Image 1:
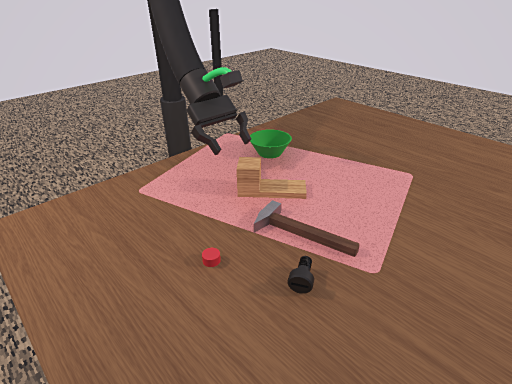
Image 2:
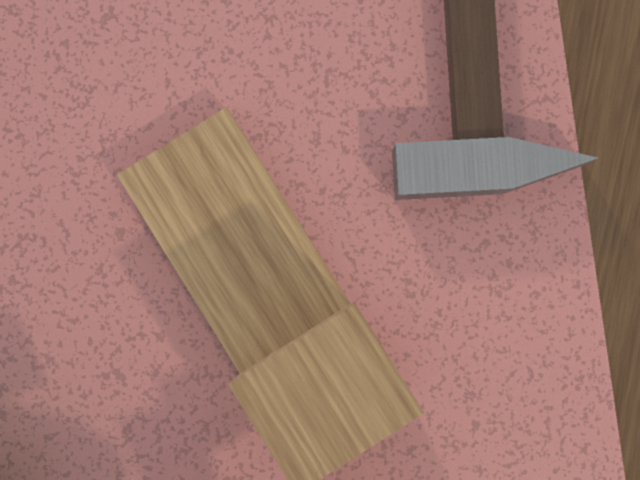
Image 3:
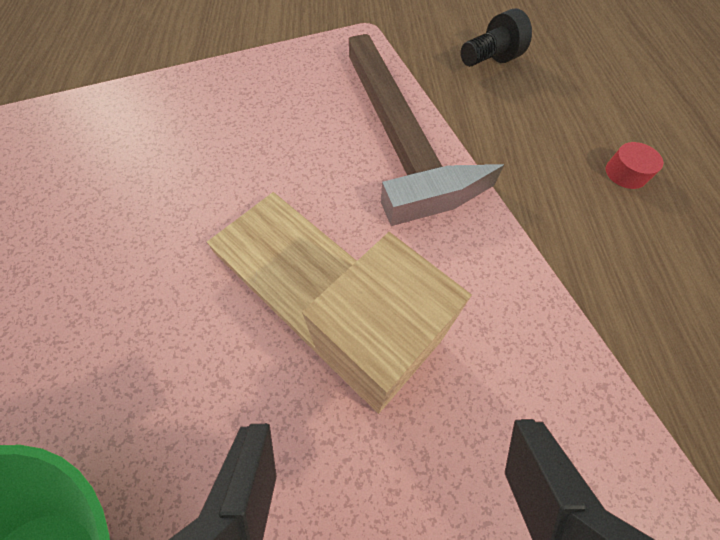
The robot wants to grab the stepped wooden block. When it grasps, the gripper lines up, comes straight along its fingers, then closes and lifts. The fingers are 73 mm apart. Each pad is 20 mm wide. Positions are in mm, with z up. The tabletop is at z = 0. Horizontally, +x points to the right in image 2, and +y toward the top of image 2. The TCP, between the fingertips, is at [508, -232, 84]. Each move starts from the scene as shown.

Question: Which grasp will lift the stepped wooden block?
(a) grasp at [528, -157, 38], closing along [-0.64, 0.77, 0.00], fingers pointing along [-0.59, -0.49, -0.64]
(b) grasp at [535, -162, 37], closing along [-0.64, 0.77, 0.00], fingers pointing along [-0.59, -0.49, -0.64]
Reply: (b)

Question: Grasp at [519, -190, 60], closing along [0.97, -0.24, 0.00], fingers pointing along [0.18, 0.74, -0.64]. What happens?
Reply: It slips out of the fingers as they lift.

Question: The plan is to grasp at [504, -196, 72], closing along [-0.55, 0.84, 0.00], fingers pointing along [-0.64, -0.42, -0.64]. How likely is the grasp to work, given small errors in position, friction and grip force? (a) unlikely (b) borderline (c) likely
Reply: c

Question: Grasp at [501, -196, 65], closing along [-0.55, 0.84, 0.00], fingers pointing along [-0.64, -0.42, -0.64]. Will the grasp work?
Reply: Yes

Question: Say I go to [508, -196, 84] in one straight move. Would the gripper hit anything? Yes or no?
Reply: No

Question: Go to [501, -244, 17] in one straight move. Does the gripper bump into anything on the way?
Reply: No.

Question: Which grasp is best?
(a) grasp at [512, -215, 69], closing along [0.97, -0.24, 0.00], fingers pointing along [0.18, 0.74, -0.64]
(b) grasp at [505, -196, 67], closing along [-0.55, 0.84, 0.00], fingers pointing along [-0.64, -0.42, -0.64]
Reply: (b)

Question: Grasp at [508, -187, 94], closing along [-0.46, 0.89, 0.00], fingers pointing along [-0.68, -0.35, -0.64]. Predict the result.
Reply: The fingers miss it, and close on air.

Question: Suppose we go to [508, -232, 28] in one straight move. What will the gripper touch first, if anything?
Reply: Nothing

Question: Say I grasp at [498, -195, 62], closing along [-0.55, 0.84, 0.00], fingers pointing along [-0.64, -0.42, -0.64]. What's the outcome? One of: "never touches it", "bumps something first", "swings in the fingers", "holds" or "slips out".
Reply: holds

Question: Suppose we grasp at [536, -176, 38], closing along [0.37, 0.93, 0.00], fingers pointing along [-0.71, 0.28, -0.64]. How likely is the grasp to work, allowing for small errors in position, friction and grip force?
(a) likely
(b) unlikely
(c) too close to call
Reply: b

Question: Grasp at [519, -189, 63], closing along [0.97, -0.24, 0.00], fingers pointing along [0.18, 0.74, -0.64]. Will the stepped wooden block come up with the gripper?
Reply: No.

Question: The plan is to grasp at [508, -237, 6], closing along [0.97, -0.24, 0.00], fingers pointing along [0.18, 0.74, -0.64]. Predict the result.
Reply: A finger hits the table on the way in.
